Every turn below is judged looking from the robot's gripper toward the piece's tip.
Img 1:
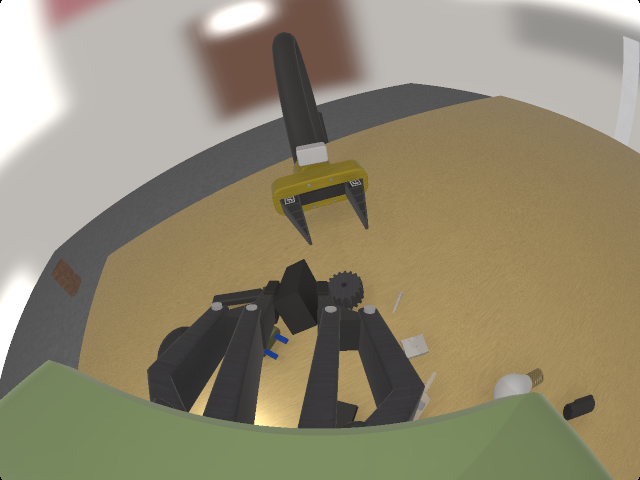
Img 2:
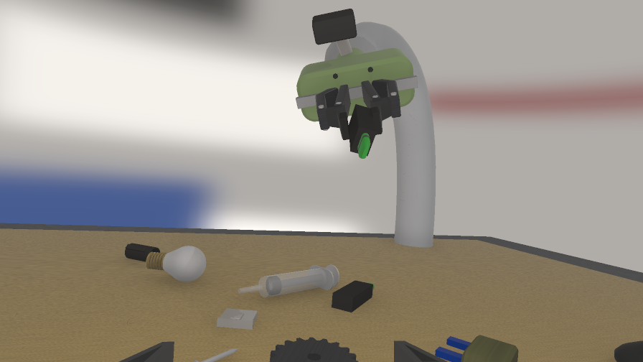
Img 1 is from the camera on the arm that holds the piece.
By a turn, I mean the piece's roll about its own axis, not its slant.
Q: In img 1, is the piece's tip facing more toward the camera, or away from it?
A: Away
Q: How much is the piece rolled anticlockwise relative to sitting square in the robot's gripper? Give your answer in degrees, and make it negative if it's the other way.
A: 27
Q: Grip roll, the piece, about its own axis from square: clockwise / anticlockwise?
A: Anticlockwise
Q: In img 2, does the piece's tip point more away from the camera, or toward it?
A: Toward
